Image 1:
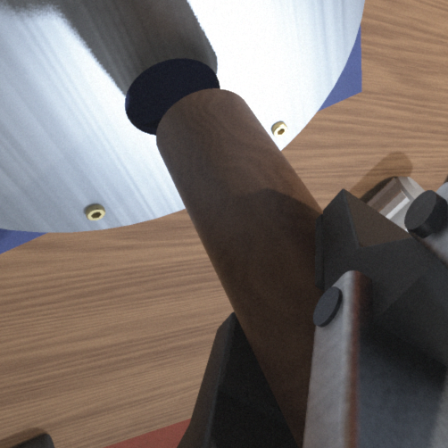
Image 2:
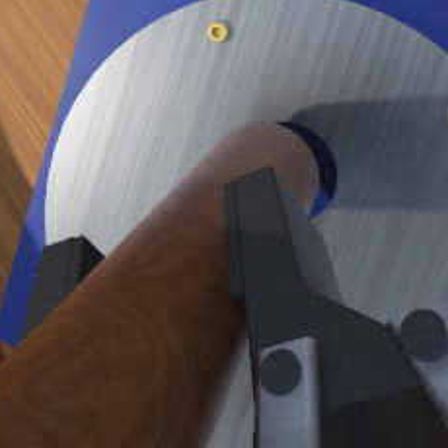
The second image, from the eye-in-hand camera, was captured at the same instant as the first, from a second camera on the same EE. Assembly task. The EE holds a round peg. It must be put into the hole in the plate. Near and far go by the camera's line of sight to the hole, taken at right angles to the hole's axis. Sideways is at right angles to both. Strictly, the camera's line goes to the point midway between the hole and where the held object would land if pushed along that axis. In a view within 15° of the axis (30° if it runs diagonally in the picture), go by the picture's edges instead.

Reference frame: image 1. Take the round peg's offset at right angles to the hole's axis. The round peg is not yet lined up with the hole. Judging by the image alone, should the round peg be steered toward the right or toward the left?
Toward the left
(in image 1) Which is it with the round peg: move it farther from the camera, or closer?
Move it closer to the camera, 2 mm.
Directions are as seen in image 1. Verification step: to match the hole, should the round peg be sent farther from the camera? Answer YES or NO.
NO
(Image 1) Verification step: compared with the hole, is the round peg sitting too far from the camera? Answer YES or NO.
YES
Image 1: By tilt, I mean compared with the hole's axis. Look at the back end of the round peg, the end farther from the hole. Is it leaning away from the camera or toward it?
Toward it
